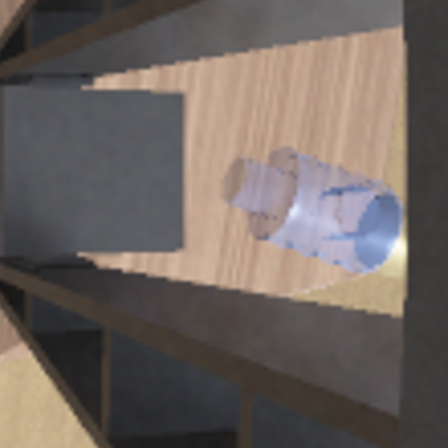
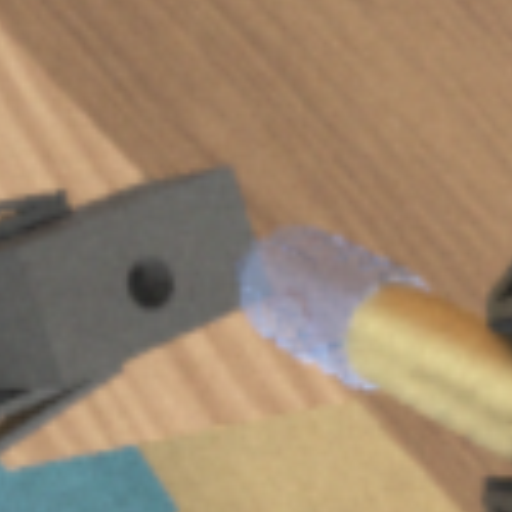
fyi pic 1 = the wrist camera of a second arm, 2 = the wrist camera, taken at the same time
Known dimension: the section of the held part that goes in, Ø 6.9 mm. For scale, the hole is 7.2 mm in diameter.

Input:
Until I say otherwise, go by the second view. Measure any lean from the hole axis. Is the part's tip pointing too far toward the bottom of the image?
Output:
No

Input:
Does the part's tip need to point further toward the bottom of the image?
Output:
Yes

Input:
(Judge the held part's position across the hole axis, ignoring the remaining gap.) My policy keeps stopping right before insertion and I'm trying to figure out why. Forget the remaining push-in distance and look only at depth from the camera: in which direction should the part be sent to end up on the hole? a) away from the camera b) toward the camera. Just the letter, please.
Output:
b

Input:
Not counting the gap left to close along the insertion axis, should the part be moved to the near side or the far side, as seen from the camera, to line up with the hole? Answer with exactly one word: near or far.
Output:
near

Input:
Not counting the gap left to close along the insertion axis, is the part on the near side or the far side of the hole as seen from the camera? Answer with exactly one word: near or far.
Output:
far

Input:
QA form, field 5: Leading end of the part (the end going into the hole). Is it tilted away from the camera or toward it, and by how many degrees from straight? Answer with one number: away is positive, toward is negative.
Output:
4°

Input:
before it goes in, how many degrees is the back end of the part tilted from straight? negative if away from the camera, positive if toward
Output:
+4°

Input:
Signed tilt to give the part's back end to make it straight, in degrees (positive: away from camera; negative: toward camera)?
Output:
+4°
